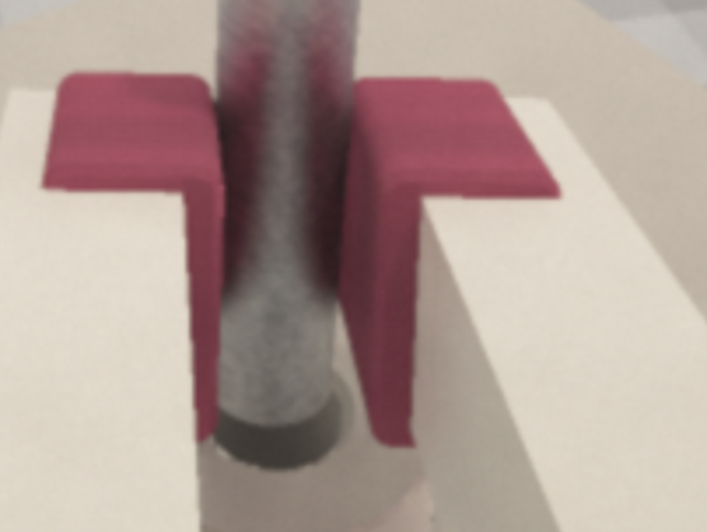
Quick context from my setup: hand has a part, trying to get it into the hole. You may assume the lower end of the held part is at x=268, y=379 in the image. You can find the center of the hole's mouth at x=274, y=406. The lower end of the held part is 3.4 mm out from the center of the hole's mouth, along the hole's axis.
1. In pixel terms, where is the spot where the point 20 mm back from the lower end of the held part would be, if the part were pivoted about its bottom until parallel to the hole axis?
x=275, y=164
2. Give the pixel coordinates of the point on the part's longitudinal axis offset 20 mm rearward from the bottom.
x=280, y=150
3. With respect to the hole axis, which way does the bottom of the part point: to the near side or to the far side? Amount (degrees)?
Near side, 4°
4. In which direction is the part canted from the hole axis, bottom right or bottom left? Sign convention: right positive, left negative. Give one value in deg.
-1
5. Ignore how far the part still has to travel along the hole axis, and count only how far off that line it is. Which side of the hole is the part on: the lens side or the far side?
the lens side
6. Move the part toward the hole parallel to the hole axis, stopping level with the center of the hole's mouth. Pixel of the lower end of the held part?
x=266, y=412
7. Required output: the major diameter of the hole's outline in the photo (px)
139 px
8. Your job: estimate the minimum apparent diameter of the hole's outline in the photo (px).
108 px
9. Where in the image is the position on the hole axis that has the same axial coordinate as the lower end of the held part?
x=275, y=372
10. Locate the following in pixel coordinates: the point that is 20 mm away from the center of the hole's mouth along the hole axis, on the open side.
x=281, y=198
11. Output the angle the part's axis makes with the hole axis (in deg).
4°
